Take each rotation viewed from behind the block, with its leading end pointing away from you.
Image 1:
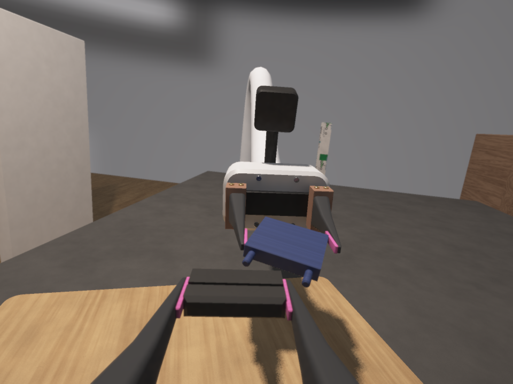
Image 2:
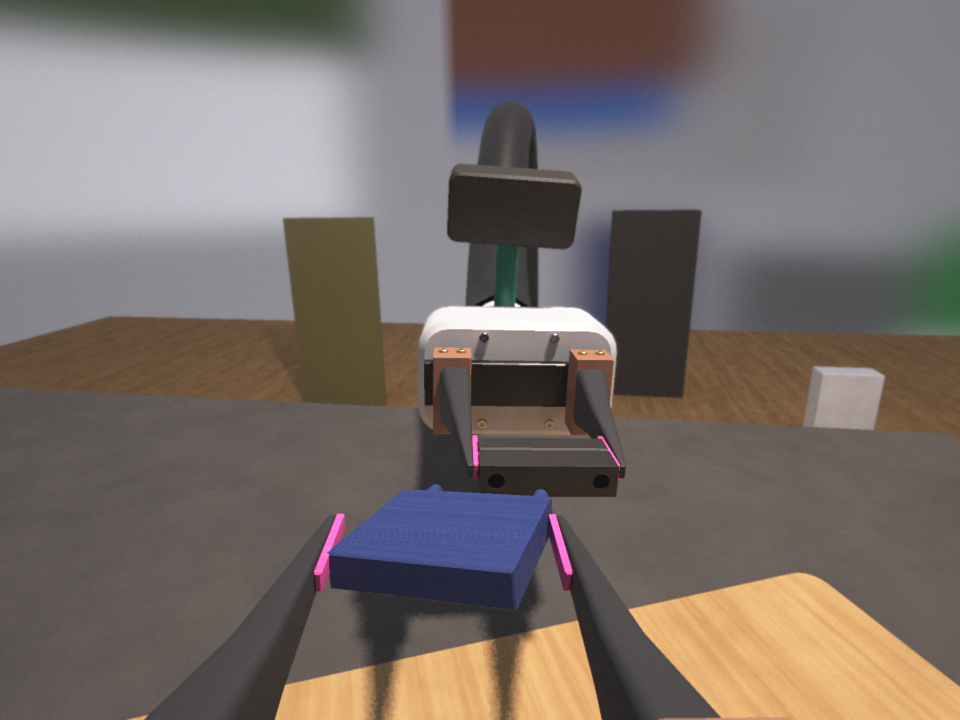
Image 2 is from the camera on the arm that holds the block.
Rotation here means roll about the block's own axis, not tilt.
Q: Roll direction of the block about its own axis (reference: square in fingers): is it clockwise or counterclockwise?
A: counterclockwise
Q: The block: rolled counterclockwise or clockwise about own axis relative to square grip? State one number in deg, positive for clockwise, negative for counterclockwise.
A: -5.8
